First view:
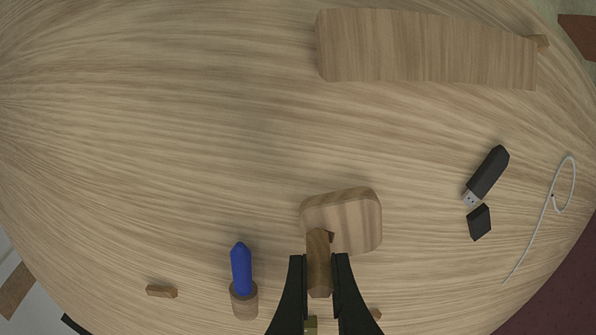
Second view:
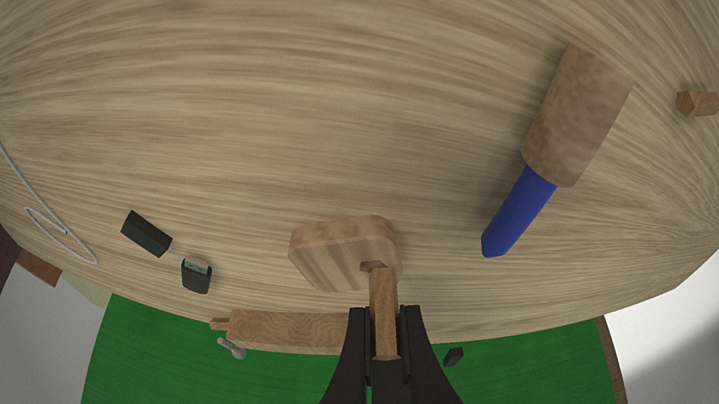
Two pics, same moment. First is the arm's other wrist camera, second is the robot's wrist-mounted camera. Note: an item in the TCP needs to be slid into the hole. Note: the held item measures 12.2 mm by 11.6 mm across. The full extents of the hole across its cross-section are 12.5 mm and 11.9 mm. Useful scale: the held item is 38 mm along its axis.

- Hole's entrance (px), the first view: (324, 237)
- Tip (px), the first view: (317, 235)
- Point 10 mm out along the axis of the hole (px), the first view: (325, 250)
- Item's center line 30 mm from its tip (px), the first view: (319, 278)
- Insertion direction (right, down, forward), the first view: [0.01, -0.42, 0.91]
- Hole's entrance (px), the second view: (372, 267)
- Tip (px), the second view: (382, 273)
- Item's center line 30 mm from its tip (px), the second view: (385, 338)
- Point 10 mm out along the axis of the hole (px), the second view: (373, 288)
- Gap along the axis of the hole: 1.4 mm
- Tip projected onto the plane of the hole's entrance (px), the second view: (382, 270)
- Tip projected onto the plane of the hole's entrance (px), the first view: (316, 233)
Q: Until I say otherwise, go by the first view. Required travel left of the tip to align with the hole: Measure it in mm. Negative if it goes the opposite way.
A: -4.0
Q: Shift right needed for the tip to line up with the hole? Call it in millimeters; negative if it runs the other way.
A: 4.0
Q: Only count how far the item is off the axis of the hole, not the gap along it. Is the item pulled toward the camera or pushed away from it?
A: pulled
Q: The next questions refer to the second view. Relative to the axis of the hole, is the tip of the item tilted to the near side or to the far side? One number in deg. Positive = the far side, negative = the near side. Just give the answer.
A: 0
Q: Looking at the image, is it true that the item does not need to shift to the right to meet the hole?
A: Yes
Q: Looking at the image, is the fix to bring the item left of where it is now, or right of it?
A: The fix is to bring it left.
